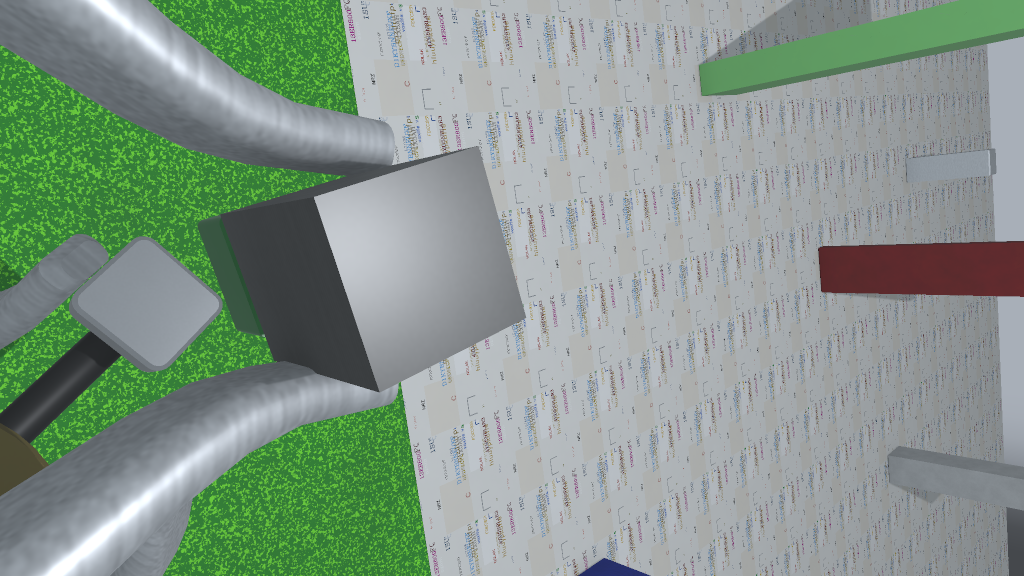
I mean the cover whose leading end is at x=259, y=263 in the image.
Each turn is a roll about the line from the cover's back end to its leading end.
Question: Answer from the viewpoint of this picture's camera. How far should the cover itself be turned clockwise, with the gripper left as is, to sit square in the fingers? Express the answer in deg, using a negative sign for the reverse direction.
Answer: 19
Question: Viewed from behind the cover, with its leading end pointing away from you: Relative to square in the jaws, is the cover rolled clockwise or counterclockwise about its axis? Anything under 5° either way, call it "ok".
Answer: counterclockwise
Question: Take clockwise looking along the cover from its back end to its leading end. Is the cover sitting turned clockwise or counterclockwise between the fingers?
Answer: counterclockwise
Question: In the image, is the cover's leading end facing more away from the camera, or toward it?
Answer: away
